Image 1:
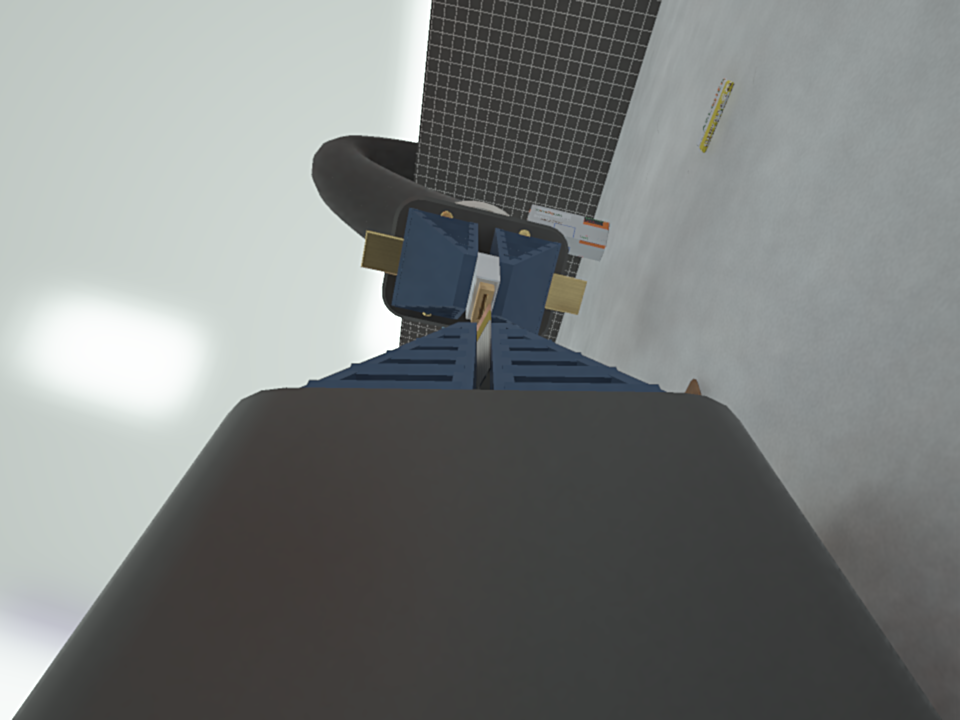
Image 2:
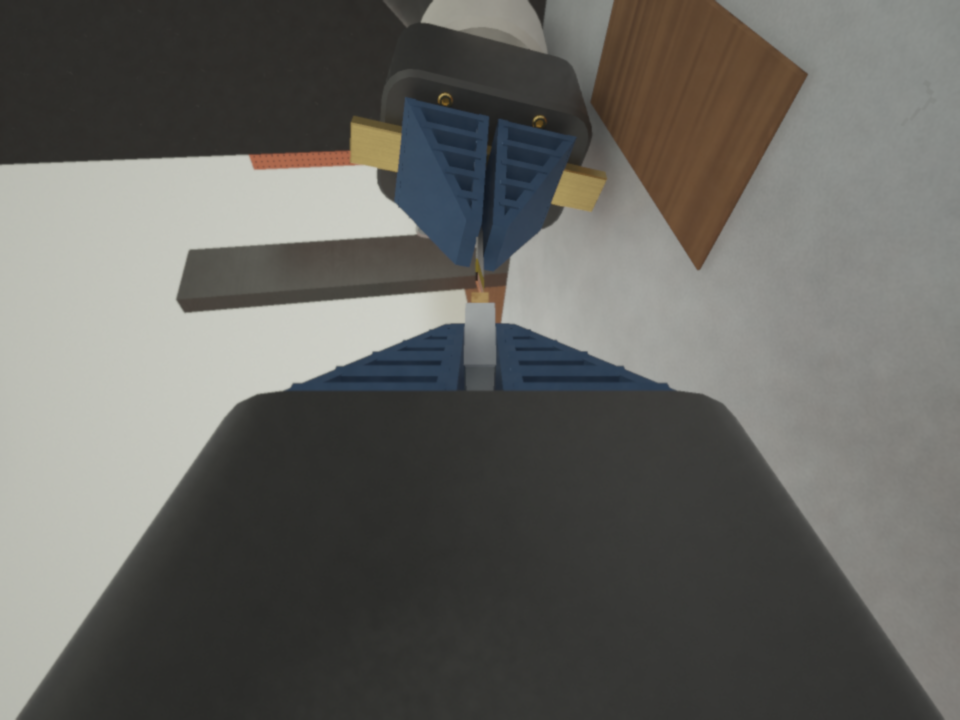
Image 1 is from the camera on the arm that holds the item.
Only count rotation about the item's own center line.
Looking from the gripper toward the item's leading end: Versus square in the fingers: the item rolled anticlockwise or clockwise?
Clockwise

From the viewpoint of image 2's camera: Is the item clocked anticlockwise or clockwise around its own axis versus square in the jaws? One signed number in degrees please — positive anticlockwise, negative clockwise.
25.5

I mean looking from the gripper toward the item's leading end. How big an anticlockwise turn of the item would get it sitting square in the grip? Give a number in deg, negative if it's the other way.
25.5
